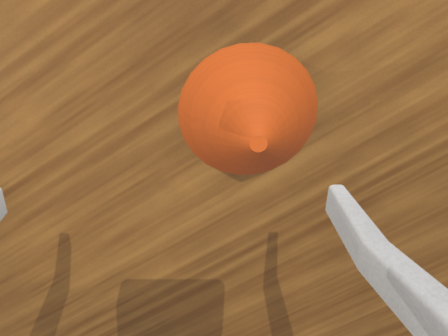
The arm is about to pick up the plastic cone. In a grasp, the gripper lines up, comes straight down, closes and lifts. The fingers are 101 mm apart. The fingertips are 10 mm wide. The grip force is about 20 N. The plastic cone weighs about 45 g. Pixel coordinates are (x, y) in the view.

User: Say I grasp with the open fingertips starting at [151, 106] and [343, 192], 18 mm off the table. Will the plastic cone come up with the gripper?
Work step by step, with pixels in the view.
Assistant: Way in: clear.
The fingers overlap it by 16 mm from their tips.
They meet a corner or a slope.
That's too steep for friction to hold.
Answer: No.
